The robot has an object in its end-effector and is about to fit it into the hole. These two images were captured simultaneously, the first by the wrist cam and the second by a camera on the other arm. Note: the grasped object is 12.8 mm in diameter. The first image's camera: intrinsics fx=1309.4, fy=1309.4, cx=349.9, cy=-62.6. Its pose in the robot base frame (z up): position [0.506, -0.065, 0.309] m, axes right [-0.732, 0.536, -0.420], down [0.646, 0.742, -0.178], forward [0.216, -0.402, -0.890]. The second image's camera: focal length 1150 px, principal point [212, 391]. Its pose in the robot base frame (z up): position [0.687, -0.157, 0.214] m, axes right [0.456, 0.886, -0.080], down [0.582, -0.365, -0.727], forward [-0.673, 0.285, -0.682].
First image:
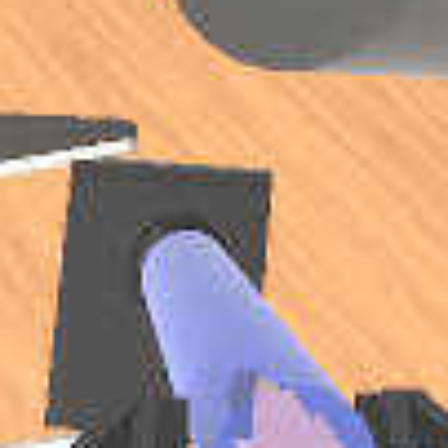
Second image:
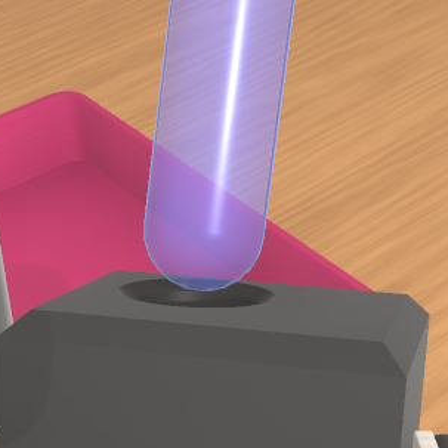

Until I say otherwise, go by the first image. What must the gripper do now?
Tilt the object's rear end 8 degrees left and 3 degrees up in the image, pivoting on its leading end. Then slide it straight in.
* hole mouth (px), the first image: [184, 269]
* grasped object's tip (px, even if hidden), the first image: [182, 269]
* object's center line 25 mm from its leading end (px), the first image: [198, 298]
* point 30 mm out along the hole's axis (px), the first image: [170, 290]
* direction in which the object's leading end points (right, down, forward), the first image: [-0.21, 0.10, 0.97]
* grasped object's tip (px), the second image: [196, 289]
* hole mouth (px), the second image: [196, 292]
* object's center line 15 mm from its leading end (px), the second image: [214, 147]
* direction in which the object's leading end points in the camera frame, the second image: [-0.13, 0.98, 0.14]
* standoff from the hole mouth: 0.3 mm
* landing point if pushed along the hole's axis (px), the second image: [196, 292]
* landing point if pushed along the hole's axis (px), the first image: [182, 269]
